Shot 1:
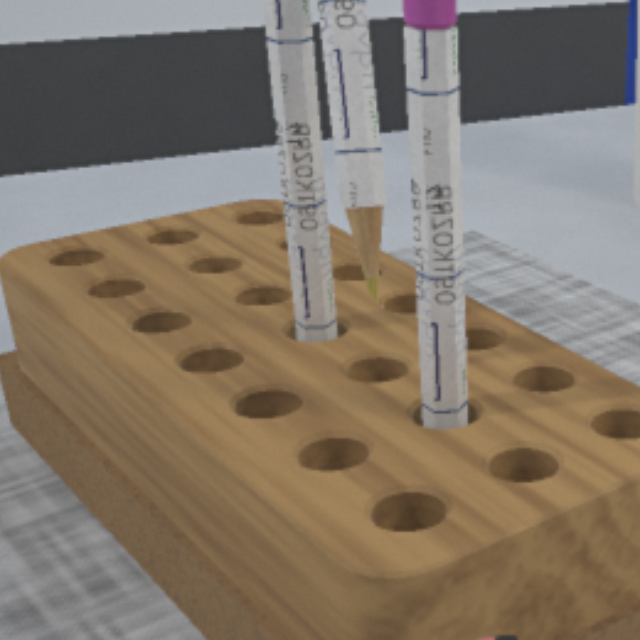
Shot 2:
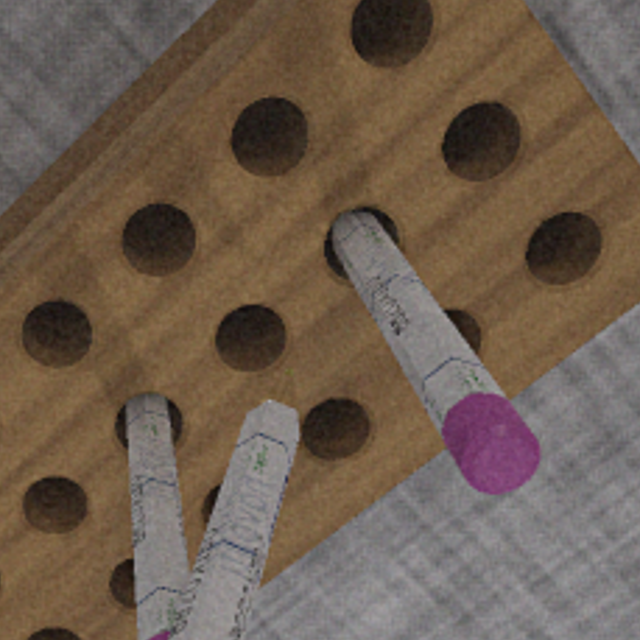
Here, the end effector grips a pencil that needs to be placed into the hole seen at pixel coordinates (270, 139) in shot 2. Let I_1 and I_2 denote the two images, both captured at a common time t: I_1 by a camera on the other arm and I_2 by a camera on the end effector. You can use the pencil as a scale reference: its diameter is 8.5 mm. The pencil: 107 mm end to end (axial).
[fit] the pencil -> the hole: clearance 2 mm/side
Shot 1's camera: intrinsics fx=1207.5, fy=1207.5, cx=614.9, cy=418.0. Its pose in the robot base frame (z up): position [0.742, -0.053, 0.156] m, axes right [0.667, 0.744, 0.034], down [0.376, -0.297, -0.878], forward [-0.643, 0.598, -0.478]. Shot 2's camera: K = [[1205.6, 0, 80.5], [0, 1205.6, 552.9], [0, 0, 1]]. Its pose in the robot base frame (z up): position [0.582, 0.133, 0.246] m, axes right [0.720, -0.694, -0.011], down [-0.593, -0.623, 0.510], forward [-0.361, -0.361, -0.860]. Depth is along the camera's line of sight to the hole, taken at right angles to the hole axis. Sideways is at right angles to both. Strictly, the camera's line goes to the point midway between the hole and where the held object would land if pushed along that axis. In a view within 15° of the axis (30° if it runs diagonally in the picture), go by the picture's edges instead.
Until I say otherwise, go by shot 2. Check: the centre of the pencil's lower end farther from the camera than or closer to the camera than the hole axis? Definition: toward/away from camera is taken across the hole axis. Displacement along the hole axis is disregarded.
farther

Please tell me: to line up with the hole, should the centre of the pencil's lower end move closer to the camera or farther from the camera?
closer

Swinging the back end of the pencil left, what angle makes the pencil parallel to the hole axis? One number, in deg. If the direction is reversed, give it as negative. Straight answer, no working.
-17

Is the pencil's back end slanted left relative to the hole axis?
yes
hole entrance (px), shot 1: (543, 375)
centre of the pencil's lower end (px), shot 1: (374, 300)
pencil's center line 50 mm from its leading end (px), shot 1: (344, 27)
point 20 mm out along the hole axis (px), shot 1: (544, 282)
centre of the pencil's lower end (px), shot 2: (290, 369)
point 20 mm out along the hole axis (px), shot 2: (287, 168)
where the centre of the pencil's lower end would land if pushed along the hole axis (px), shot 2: (277, 333)
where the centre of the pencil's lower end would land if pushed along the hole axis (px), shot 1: (379, 376)
